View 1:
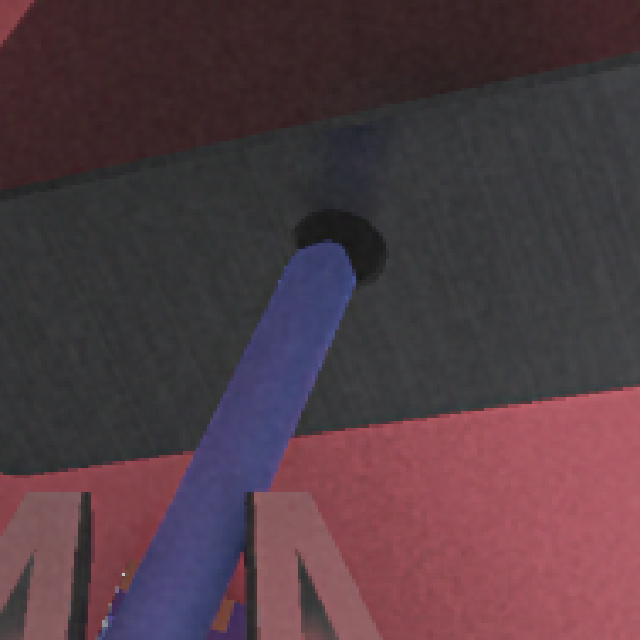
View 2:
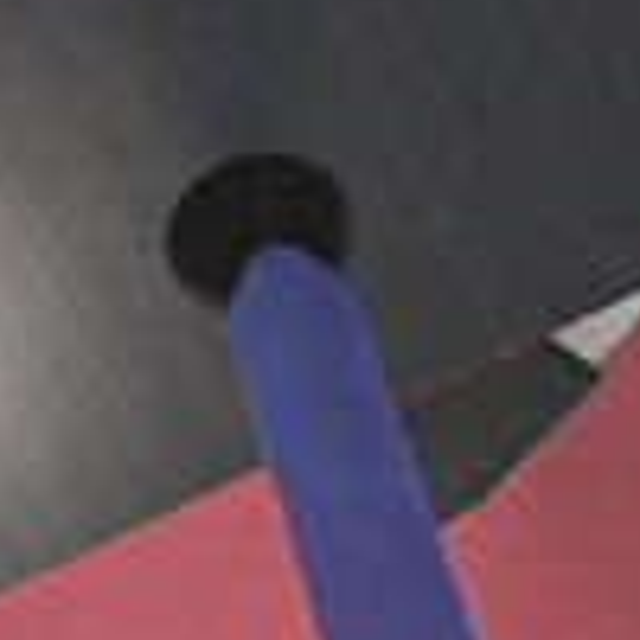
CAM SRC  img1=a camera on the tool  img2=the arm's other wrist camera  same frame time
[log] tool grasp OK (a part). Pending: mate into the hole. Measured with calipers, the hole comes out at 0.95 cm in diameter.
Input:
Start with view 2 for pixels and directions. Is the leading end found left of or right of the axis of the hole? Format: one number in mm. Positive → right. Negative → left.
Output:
+0.3

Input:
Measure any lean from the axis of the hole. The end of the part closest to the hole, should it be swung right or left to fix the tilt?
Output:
It should be swung right.

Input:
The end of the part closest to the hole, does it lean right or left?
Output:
It leans left.

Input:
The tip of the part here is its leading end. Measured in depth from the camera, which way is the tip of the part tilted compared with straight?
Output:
Toward the camera

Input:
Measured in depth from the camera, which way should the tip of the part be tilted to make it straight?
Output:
Away from the camera

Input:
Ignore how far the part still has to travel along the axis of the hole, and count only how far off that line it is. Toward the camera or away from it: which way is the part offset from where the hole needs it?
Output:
Away

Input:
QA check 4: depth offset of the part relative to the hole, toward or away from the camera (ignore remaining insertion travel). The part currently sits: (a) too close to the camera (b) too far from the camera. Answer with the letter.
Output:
b
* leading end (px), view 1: (330,256)
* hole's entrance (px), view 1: (338,250)
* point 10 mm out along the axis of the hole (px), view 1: (321,304)
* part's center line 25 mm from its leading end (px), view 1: (271,385)
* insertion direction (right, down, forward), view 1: [0.23, -0.51, 0.83]
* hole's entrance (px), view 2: (261,234)
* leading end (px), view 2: (276,272)
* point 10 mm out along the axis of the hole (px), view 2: (287,335)
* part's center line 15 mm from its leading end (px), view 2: (333,446)
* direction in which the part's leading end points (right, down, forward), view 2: [-0.28, -0.58, 0.77]
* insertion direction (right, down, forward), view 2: [-0.23, -0.52, 0.82]
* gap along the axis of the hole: 2.6 mm
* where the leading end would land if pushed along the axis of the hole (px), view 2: (270,247)
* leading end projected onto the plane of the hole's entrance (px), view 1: (334,242)
